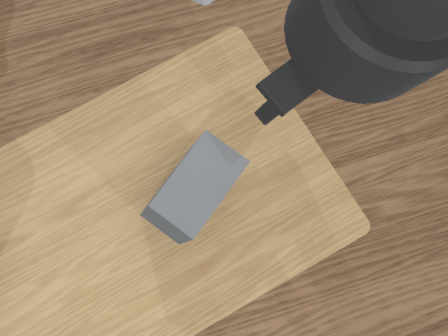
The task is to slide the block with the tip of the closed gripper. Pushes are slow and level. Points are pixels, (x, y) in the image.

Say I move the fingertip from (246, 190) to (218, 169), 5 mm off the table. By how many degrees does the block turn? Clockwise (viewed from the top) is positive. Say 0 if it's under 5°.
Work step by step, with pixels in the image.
In the image, it goes mostly left.
The center of mass is at (191, 189). Projected to the push's height, it's at (185, 194).
The push's line passes above the center of mass.
Pushing left, above the center of mass, turns it counterclockwise.
Answer: -22
